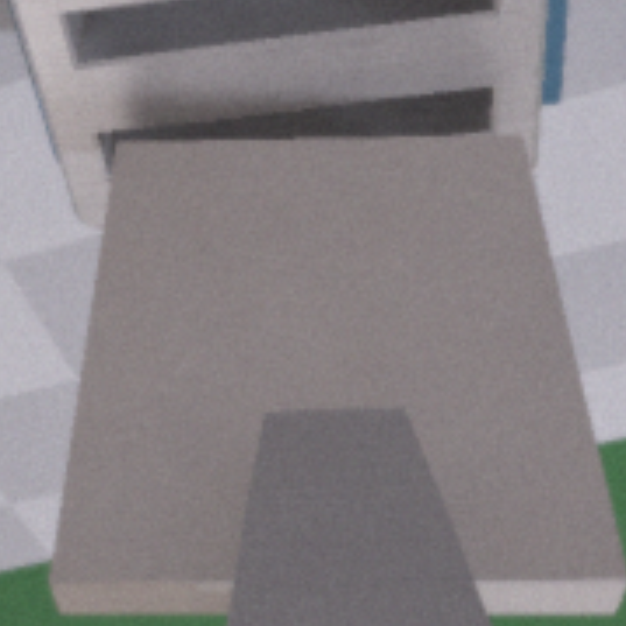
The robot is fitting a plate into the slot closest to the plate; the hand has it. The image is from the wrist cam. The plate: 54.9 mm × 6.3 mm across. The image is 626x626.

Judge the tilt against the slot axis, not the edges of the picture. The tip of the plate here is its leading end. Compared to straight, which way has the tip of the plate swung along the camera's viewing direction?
Toward the camera
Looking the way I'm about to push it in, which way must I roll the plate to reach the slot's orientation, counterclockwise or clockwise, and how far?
Counterclockwise, 6°.
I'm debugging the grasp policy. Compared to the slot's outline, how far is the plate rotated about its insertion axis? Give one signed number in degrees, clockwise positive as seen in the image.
6°
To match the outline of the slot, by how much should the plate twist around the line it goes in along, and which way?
Anticlockwise, 6°.
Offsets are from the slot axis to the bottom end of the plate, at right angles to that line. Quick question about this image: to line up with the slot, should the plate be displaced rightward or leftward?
It should be displaced leftward.
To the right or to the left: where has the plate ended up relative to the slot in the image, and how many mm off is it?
To the right, 3.1 mm
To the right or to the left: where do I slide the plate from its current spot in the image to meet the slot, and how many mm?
To the left, 3.1 mm
